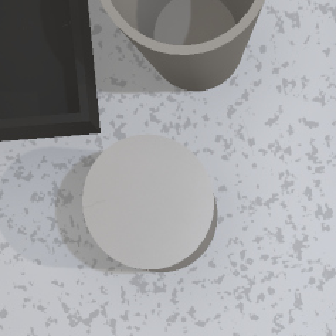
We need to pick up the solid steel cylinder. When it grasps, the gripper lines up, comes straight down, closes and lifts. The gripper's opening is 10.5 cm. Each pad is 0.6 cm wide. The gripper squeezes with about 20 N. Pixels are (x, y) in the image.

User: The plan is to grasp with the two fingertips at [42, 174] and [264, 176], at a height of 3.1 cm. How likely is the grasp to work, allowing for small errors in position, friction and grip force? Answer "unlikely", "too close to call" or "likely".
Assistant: too close to call
